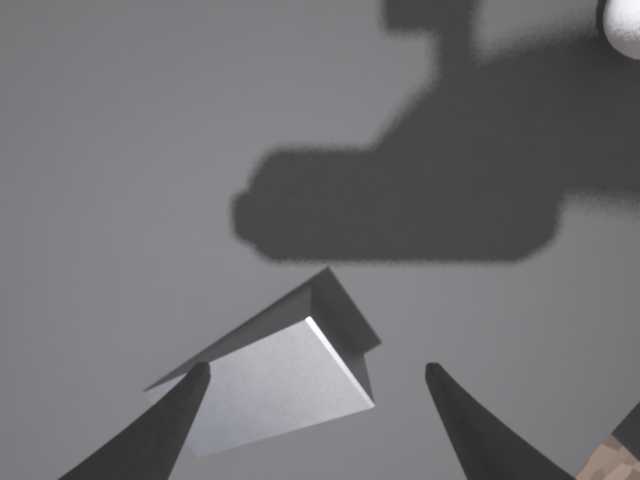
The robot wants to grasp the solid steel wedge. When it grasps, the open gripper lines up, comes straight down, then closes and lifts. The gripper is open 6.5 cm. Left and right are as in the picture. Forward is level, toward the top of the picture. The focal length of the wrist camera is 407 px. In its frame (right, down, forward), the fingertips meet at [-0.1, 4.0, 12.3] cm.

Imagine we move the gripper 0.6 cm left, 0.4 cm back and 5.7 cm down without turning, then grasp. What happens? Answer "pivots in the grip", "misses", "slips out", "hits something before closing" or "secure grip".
slips out

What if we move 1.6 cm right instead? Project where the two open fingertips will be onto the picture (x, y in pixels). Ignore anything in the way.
[263, 371] and [477, 371]

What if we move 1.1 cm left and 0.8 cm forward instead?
[172, 348] and [390, 348]

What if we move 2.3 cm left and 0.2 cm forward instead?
[133, 364] and [349, 364]

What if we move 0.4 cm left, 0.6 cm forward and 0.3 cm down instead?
[199, 348] and [411, 349]

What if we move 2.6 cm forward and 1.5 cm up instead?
[188, 308] and [446, 308]

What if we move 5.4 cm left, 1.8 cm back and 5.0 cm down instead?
[117, 347] and [268, 347]

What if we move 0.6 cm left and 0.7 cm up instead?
[182, 384] and [409, 384]
